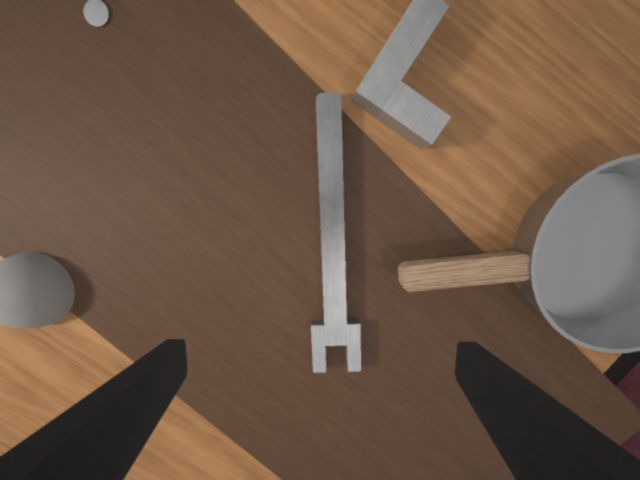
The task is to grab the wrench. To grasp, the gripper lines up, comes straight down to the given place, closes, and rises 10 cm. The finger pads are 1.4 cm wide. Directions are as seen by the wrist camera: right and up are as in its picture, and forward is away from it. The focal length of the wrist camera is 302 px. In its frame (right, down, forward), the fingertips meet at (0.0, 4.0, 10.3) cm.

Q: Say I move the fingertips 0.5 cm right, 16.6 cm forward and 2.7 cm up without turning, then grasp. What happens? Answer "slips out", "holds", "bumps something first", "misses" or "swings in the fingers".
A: holds
